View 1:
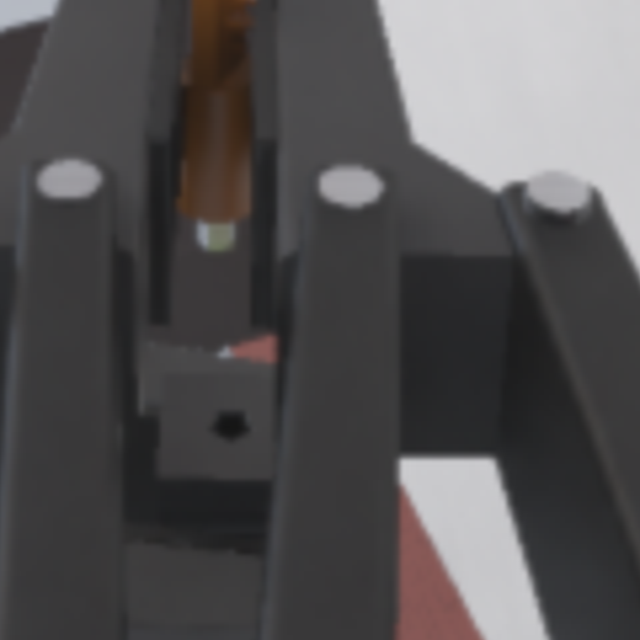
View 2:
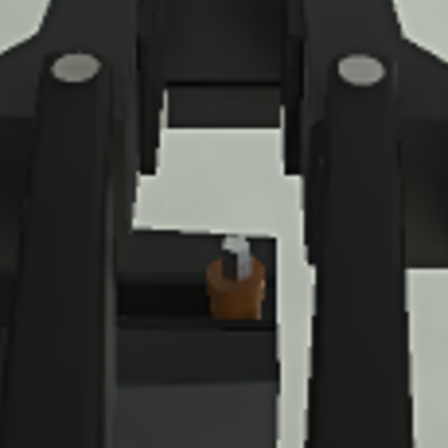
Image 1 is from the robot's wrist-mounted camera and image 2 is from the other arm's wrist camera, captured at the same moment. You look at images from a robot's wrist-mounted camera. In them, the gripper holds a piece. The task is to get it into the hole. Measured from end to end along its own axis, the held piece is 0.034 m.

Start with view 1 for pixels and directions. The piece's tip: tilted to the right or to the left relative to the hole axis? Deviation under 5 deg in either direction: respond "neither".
neither
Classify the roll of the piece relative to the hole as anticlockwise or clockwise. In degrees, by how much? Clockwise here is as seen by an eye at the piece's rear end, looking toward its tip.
Unclear from this view: probably between 32 deg clockwise and 2 deg anticlockwise. A closer look or another angle would help.
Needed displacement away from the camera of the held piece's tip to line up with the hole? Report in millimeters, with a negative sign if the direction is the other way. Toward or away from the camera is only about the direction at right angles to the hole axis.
-1.8
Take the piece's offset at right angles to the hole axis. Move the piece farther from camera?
No
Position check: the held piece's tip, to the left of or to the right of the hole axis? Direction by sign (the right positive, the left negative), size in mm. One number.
-1.6
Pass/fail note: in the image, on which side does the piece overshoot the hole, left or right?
Left
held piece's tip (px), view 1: (216, 240)
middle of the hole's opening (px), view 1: (231, 424)
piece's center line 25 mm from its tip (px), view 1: (219, 10)
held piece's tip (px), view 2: (235, 243)
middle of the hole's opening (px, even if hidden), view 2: (223, 97)
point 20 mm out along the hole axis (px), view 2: (222, 230)
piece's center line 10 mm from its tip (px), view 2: (236, 307)
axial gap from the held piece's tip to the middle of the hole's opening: 20.7 mm
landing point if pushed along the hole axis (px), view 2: (237, 104)
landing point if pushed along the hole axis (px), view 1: (215, 411)
